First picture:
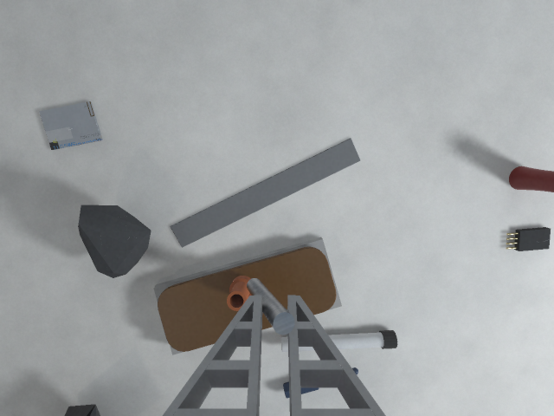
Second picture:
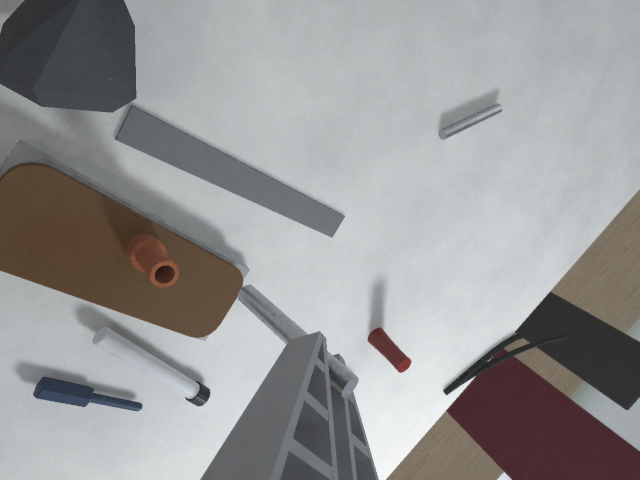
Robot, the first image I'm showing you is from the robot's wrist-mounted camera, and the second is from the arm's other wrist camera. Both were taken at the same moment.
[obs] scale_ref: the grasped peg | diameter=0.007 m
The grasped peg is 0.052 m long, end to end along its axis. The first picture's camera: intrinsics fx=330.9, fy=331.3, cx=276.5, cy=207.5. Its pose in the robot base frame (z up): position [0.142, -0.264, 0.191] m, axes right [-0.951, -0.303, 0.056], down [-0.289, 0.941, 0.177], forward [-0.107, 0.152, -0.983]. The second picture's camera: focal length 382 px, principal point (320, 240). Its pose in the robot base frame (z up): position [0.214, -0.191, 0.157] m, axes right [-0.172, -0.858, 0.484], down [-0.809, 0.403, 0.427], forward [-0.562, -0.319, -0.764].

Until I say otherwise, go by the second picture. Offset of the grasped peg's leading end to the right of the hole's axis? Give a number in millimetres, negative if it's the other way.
19.6
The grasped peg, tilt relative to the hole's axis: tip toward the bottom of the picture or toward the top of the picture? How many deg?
Up, 12 degrees
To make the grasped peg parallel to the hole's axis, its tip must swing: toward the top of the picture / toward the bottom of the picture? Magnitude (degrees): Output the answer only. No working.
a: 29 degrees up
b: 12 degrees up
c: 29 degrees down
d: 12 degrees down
d
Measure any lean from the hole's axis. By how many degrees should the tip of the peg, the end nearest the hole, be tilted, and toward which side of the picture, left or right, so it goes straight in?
7° to the right
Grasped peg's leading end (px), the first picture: (254, 285)
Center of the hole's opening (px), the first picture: (236, 300)
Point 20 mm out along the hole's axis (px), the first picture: (231, 312)
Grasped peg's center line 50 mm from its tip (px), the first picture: (282, 321)
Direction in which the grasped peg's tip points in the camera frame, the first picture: [-0.24, 0.00, 0.97]
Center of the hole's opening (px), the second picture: (164, 274)
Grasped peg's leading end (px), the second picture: (245, 293)
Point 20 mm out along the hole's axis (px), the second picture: (181, 293)
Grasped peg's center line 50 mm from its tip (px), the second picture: (345, 382)
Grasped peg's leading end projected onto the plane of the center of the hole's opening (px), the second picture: (212, 265)
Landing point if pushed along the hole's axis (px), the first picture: (257, 272)
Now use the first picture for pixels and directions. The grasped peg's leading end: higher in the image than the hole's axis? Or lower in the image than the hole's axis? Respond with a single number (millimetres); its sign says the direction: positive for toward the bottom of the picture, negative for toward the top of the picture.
-15.6
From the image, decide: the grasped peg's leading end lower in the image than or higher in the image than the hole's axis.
Higher
